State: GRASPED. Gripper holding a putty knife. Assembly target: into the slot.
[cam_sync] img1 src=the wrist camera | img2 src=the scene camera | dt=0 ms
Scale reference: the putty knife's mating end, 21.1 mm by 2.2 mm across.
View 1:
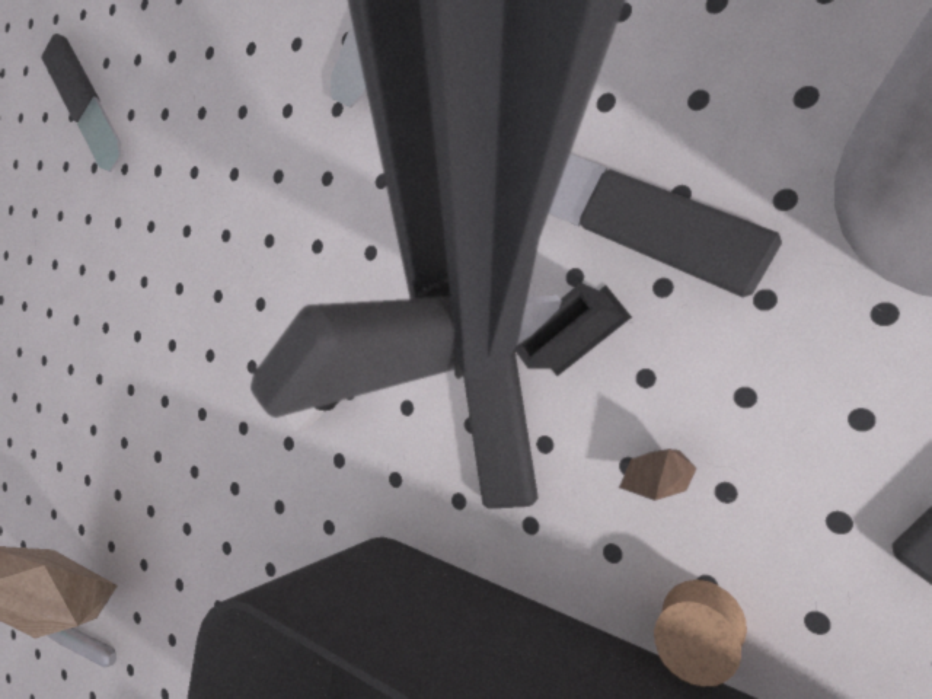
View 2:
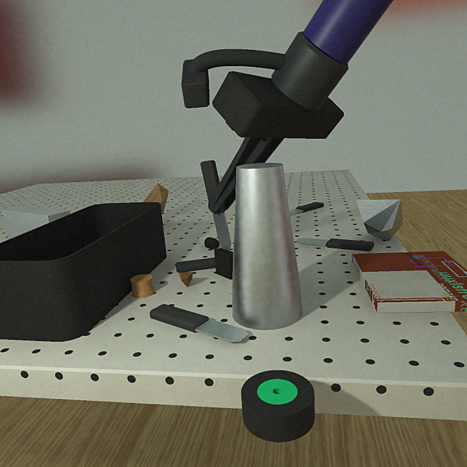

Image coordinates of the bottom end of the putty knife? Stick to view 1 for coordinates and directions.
(544, 320)
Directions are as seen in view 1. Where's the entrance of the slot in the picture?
(553, 326)
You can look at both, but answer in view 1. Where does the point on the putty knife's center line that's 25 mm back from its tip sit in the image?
(509, 326)
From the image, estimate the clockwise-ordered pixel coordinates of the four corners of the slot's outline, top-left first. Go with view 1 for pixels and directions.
(520, 344), (578, 294), (588, 307), (529, 356)
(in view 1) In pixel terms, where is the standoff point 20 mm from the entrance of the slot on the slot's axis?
(529, 322)
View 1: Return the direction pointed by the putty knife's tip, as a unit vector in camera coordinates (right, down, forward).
[0.49, -0.12, 0.86]
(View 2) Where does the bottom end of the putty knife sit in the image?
(226, 249)
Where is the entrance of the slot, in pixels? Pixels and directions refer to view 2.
(225, 251)
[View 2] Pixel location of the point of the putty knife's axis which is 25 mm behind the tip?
(222, 229)
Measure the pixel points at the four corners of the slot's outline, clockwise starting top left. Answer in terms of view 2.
(217, 249), (220, 248), (233, 252), (229, 253)
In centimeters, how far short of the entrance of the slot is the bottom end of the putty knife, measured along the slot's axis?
0.15 cm
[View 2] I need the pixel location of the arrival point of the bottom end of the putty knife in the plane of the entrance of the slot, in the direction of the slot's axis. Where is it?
(226, 250)
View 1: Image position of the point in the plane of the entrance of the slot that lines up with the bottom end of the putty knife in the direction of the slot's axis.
(546, 320)
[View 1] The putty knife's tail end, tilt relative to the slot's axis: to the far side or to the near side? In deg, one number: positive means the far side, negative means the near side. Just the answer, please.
0
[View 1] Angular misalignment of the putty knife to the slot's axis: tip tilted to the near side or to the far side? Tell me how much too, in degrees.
0 deg
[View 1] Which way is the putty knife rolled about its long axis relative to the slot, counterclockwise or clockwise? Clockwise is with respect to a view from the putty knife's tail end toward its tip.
counterclockwise
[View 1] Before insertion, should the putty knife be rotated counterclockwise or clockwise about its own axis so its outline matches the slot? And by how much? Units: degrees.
2 deg clockwise
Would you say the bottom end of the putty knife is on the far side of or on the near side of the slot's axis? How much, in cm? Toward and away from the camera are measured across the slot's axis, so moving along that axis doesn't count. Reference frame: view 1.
0.27 cm to the far side
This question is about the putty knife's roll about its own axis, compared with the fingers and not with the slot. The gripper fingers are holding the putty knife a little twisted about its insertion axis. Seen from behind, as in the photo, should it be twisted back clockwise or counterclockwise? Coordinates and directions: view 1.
Counterclockwise
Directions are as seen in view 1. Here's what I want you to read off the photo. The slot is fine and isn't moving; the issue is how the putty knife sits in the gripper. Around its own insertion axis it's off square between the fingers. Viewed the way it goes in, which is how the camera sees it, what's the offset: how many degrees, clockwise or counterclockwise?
8 degrees clockwise
